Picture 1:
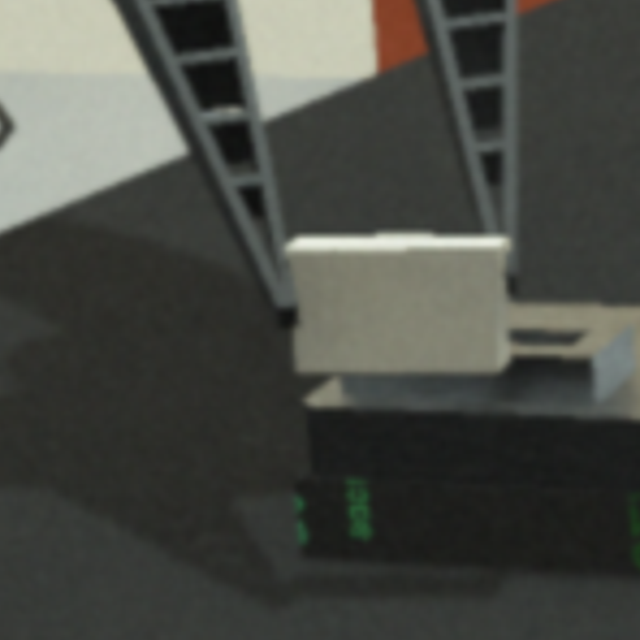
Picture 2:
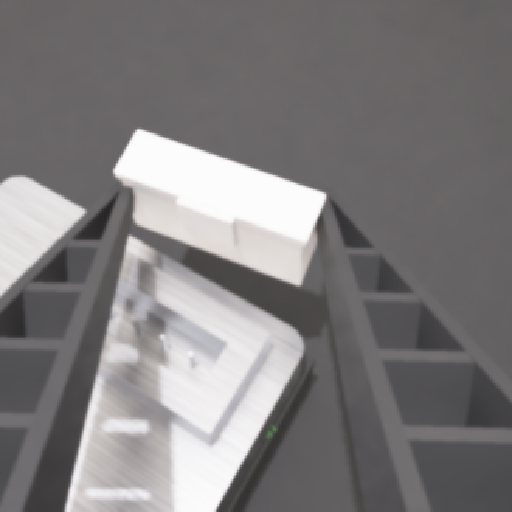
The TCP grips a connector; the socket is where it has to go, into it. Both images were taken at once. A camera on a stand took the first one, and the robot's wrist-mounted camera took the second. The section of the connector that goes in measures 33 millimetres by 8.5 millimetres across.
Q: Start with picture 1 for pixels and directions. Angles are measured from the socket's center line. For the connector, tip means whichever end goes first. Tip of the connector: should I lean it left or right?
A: Right.

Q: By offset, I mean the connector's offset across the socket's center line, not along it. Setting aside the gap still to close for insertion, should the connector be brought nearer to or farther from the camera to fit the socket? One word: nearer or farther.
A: farther

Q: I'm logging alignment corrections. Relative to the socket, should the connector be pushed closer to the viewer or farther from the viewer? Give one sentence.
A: It should be pushed farther from the viewer.

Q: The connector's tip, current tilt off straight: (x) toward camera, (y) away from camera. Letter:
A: x

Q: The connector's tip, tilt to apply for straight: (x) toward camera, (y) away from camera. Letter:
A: y

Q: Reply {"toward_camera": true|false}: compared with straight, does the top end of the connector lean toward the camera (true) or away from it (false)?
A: {"toward_camera": false}

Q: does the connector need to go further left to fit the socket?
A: no

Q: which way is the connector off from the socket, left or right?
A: left

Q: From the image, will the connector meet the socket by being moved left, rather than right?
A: No
